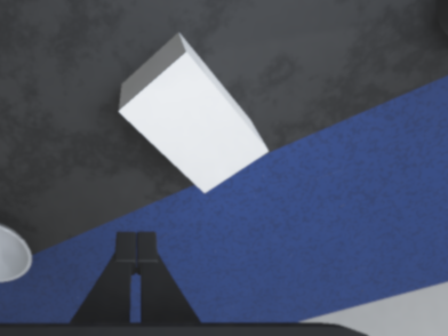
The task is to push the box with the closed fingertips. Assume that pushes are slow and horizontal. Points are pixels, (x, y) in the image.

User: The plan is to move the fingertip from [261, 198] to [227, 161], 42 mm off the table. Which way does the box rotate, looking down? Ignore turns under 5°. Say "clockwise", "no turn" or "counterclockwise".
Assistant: no turn
